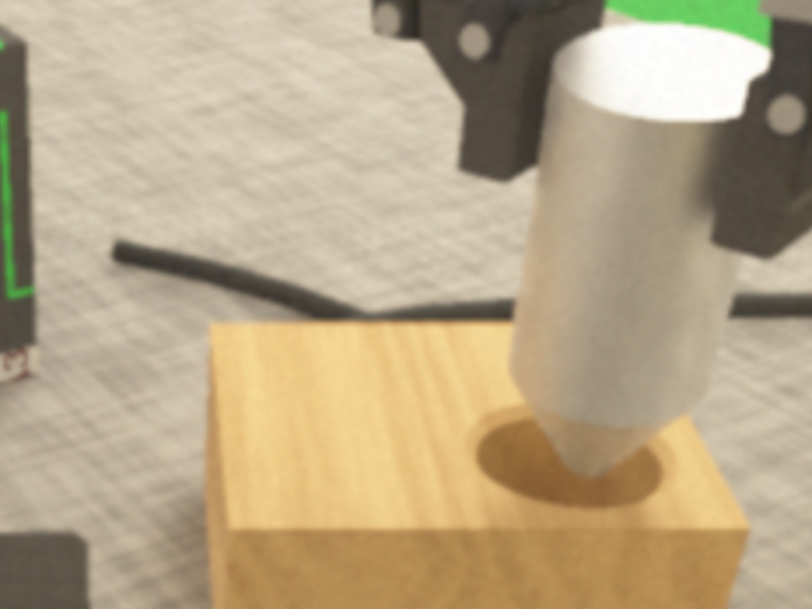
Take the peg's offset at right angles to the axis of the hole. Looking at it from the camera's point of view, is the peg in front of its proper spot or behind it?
front

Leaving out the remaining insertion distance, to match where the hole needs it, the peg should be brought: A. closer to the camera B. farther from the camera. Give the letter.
B

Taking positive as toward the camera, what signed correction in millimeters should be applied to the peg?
-7 mm

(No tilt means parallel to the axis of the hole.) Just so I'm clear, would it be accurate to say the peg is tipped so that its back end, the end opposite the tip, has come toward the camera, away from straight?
Yes

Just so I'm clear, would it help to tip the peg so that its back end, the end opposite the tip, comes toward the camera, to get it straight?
No

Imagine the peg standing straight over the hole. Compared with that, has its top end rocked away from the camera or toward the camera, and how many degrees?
Toward the camera, 5.2 degrees.

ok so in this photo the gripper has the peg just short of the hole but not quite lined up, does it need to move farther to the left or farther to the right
farther to the left

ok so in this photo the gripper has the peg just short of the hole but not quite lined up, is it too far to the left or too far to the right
too far to the right
